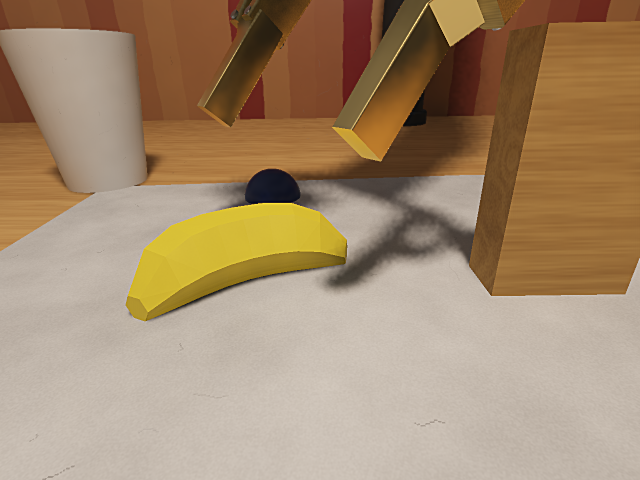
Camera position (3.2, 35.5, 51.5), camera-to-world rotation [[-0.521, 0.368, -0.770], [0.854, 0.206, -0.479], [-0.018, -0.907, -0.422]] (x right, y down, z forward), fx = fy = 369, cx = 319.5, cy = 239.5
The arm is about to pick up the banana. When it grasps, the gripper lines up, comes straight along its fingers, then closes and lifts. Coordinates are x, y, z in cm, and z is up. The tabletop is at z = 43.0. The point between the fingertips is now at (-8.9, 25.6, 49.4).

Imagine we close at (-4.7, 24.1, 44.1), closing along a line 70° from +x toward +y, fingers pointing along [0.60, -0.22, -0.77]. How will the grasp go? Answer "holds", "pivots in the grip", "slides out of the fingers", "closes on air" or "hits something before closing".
holds
